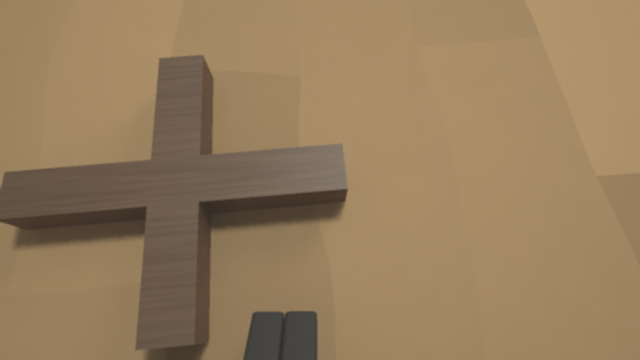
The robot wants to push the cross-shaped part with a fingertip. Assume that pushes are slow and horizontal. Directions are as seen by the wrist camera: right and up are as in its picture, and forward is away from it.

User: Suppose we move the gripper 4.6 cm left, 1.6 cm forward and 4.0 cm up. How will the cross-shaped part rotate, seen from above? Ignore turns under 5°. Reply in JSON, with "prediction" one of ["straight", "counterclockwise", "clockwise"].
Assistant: {"prediction": "clockwise"}
